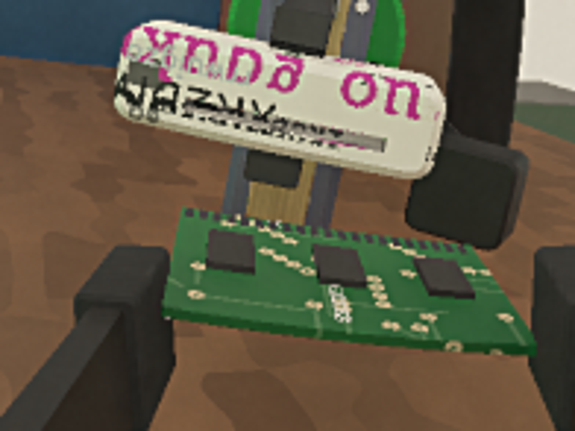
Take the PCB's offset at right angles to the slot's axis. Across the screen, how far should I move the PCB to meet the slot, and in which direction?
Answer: 11 mm to the left
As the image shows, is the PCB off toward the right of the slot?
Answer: Yes
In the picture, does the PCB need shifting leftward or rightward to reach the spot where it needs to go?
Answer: It needs shifting leftward.
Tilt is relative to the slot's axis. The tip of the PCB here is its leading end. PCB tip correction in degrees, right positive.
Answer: 7
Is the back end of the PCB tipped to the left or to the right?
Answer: right
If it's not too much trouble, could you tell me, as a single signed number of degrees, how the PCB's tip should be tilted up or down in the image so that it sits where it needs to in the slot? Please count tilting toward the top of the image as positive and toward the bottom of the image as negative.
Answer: -2°
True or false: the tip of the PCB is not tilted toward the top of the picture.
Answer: False
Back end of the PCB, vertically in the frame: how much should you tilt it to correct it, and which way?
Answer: 2°, up
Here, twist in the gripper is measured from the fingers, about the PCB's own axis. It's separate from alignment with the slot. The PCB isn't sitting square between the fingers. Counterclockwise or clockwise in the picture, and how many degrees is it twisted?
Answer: Clockwise, 10°
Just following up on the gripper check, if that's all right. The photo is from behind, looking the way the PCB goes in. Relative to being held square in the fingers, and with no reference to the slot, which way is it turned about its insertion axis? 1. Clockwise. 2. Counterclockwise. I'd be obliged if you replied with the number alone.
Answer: 1
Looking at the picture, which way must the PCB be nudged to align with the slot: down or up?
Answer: Up
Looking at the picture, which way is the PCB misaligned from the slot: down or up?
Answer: Down
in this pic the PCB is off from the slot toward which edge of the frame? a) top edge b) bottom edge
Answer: b
